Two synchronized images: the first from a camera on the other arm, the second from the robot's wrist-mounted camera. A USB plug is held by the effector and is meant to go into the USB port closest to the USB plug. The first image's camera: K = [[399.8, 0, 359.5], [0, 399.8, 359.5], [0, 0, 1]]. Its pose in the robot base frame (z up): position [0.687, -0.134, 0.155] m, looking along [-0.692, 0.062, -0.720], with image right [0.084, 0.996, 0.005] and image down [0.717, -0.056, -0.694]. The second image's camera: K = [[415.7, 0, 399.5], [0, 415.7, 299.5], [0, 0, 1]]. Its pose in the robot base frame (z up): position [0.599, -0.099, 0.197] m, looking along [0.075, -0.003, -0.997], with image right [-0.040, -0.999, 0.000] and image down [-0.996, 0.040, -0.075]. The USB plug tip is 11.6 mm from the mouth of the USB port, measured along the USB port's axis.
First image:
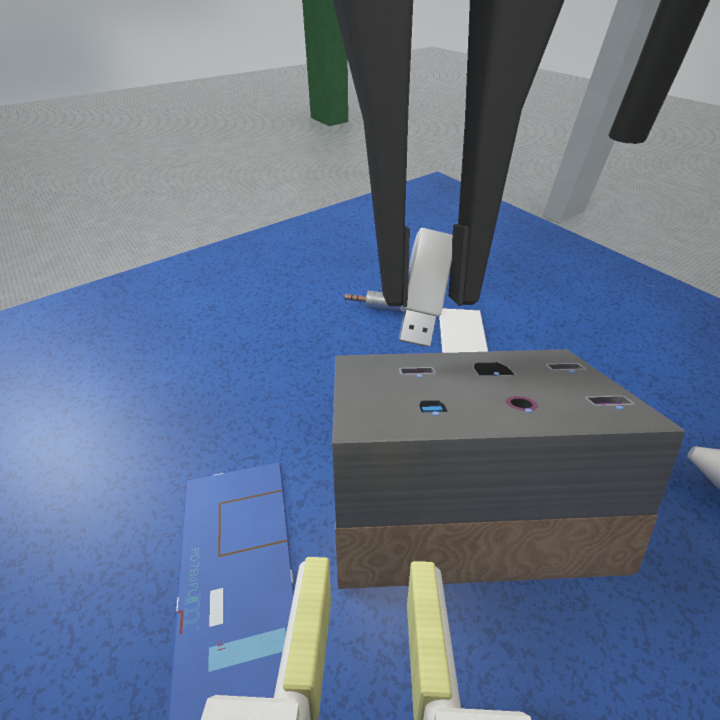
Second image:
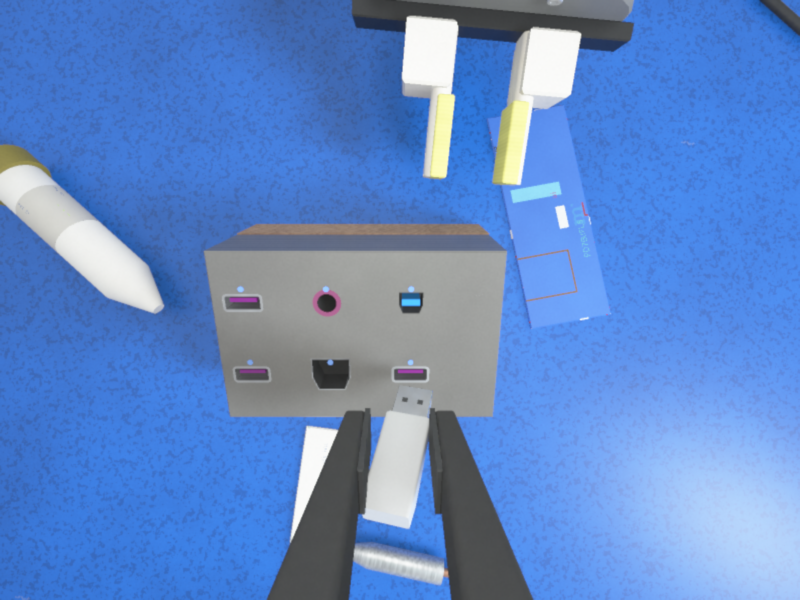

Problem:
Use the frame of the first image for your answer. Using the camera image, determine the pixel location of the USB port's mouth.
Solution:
[417, 370]
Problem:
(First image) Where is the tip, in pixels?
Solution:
[414, 343]
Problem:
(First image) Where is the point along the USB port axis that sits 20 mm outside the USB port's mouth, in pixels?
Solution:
[419, 322]
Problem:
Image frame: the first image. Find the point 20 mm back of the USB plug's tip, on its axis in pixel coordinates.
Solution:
[424, 293]
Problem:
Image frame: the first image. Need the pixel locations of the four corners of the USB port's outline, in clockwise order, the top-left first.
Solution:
[400, 368], [431, 367], [434, 373], [402, 373]
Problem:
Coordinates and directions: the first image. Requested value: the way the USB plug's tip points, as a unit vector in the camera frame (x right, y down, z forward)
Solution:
[-0.20, 0.98, -0.03]
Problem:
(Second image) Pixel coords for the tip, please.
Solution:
[416, 391]
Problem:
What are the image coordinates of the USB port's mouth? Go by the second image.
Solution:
[410, 374]
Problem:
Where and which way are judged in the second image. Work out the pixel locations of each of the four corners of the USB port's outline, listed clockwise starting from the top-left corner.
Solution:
[393, 368], [427, 368], [426, 380], [393, 380]
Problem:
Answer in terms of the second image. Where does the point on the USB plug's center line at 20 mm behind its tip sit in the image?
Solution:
[403, 442]
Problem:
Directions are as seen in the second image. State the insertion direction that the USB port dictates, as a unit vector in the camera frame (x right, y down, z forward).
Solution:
[0.00, -0.33, 0.94]
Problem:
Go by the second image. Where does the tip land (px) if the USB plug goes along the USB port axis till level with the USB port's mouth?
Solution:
[414, 374]
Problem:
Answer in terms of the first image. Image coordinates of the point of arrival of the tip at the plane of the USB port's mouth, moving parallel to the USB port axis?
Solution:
[412, 370]
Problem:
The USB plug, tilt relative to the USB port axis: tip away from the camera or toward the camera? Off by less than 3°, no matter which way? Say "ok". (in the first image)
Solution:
Toward
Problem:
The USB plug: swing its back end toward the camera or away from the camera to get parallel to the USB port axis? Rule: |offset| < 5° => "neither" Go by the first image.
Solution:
Toward
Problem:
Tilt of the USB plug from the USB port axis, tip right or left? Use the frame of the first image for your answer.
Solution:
Left
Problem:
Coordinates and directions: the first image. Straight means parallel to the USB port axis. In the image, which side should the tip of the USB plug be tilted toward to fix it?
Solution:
Right
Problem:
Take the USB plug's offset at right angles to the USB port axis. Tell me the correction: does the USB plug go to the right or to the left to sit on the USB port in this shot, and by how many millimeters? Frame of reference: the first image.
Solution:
To the right, 1.7 millimeters
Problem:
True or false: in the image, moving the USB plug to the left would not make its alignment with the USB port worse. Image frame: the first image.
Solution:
False
